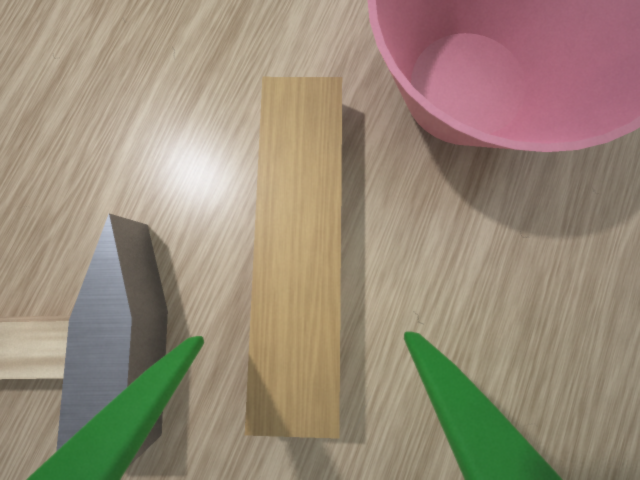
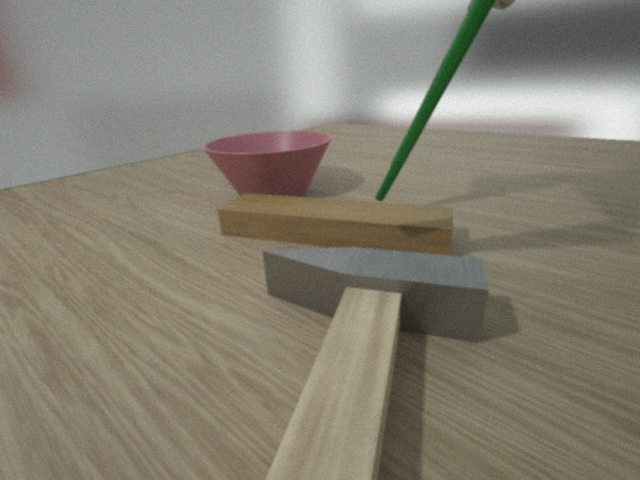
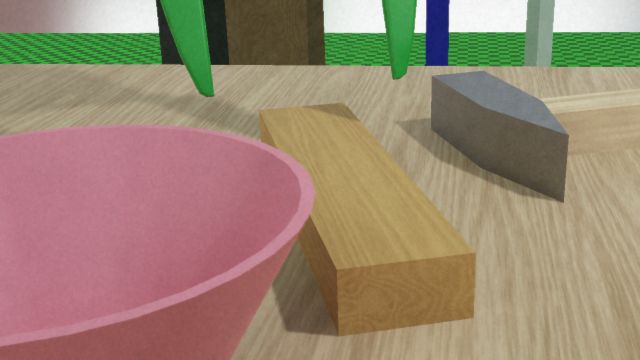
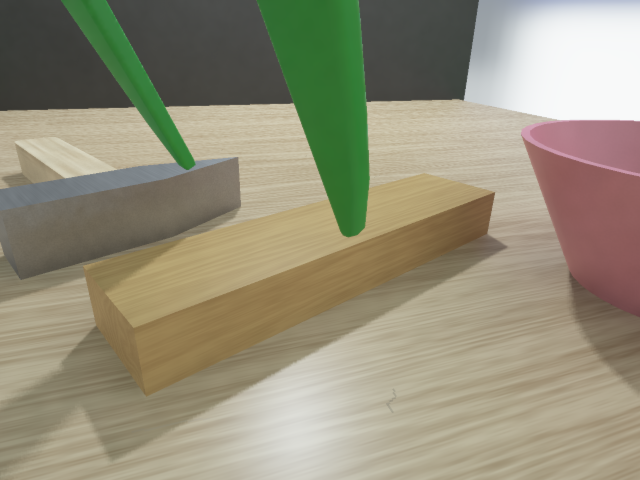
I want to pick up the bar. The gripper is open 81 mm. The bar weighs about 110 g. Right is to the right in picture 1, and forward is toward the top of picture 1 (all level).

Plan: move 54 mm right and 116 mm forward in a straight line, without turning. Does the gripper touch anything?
Yes
